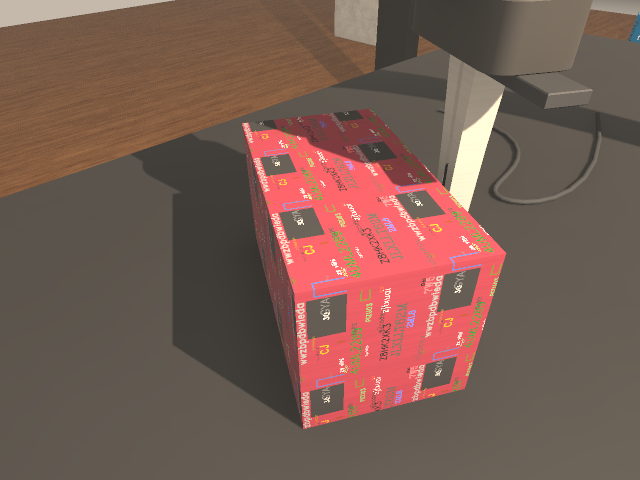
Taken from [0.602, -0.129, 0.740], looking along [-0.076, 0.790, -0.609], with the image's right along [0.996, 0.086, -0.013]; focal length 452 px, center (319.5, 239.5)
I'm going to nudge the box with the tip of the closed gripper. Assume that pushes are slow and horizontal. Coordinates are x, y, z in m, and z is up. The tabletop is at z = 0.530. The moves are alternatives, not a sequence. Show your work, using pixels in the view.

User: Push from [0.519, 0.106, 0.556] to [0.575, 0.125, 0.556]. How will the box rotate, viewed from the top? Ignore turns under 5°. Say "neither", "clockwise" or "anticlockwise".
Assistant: Center of mass: [342, 243]
Path: [231, 237] to [316, 224]
Looking along the push, its line passes 0.049 m left of the center of mass.
Pushing on the left turns it clockwise.
Answer: clockwise

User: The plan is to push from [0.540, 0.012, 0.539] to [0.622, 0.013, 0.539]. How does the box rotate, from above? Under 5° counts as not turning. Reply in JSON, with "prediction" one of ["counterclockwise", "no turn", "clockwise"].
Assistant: Center of mass: [342, 243]
Path: [232, 374] to [387, 382]
Looking along the push, its line passes 0.068 m right of the center of mass.
Pushing on the right turns it counterclockwise.
Answer: {"prediction": "counterclockwise"}
